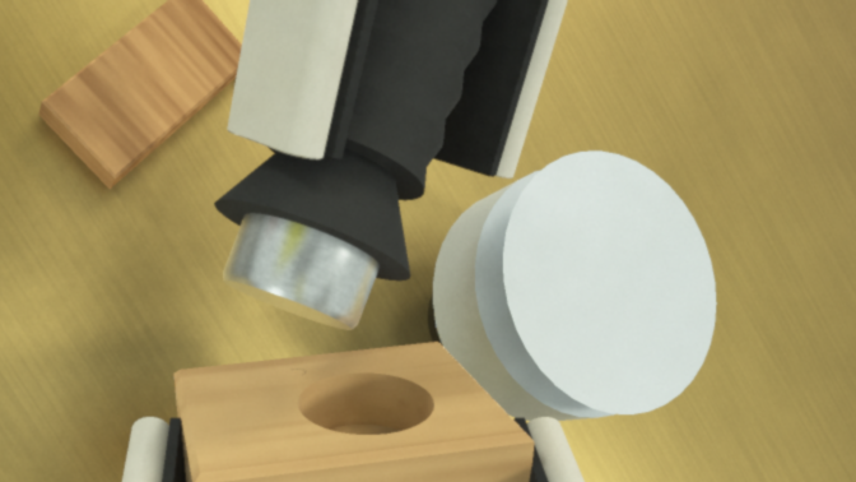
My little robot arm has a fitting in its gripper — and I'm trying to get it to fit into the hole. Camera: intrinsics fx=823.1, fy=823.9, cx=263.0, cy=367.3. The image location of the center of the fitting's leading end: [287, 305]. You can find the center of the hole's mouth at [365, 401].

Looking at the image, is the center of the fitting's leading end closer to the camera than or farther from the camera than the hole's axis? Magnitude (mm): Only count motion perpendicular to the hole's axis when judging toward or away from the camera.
3.4 mm closer
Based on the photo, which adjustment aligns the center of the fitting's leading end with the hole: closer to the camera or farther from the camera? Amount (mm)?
3.4 mm farther
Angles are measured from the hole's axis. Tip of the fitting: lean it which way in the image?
Right
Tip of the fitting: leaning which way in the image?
Left
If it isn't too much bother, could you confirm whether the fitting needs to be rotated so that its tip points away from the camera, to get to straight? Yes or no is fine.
Yes
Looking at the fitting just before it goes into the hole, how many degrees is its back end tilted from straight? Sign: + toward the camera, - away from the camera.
-27°
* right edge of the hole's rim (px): [433, 401]
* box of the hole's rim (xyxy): [297, 373, 434, 434]
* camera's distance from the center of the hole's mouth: 13.7 cm
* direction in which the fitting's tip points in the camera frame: [-0.35, 0.93, -0.01]
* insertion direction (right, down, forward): [0.04, 0.91, 0.42]
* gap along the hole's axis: 18.3 mm
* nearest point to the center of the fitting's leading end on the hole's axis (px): [366, 296]
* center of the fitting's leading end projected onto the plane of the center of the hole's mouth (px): [290, 411]
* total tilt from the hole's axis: 34 deg
